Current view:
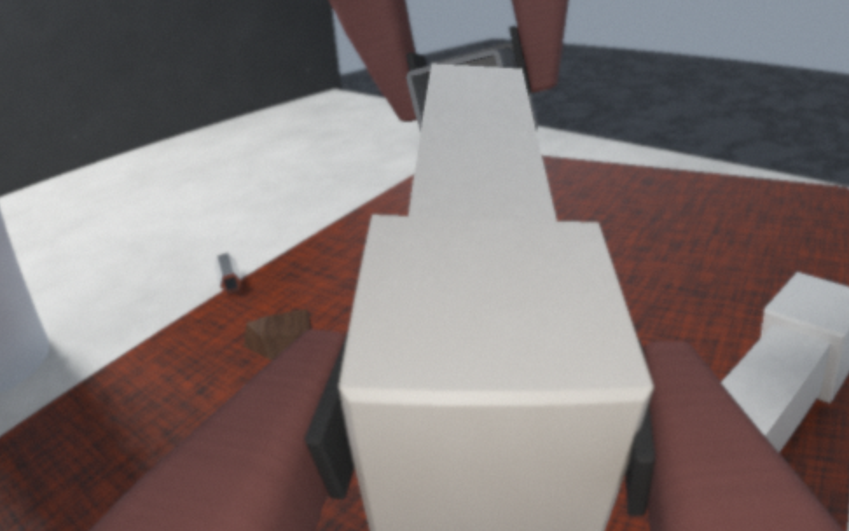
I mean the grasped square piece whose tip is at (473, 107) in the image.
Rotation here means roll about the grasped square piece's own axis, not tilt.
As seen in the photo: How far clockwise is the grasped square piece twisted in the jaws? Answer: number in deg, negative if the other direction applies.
7
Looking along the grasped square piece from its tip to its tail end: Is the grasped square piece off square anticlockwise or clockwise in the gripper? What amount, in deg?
7° anticlockwise
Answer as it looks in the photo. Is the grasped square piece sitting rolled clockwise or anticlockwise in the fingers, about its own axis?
Clockwise
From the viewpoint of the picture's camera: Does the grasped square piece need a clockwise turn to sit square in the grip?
No
